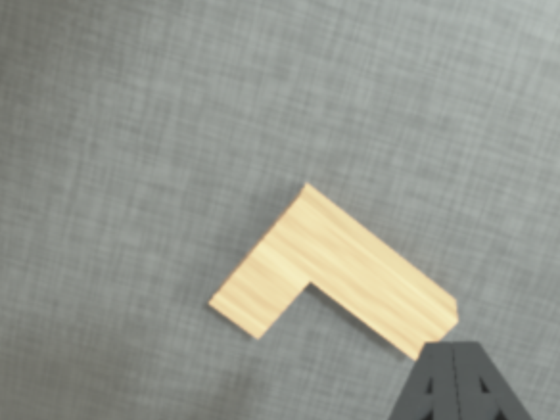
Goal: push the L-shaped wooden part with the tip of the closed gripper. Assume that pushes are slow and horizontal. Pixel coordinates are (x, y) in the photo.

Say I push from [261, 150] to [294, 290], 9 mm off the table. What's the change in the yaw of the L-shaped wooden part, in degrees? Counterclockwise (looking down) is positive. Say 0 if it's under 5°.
24
